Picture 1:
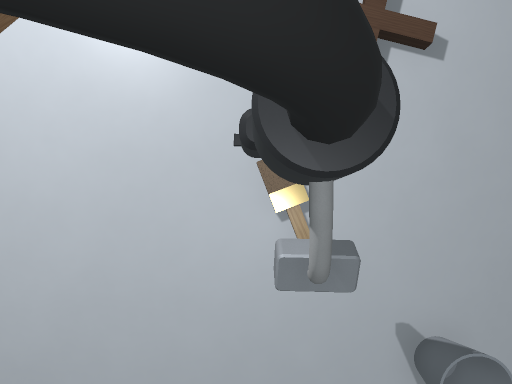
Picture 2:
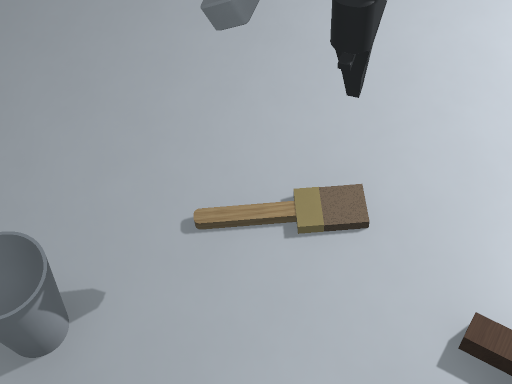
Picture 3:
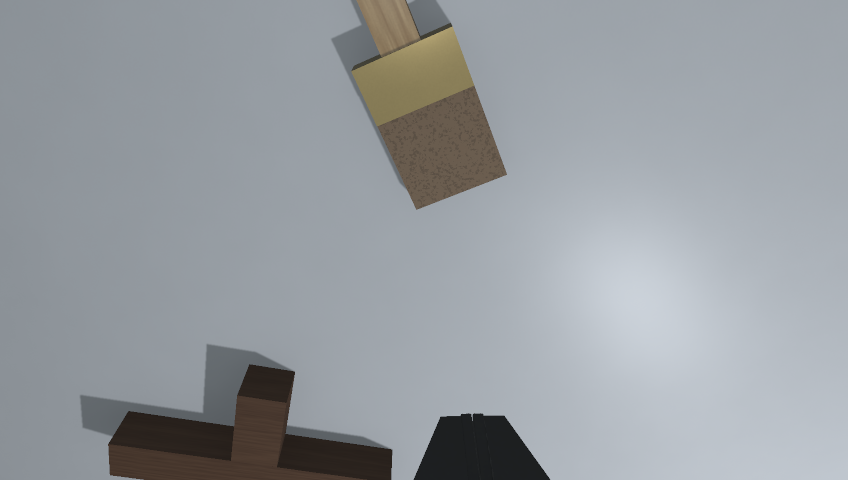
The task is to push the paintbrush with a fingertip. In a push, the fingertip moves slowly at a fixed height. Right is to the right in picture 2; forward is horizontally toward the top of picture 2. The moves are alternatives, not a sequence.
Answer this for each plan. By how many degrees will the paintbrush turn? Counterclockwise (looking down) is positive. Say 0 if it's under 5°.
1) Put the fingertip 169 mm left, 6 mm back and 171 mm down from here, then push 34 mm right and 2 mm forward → 0
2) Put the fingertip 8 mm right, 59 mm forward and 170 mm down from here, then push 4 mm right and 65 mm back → -22
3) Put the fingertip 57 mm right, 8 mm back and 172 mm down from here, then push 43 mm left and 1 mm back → 0
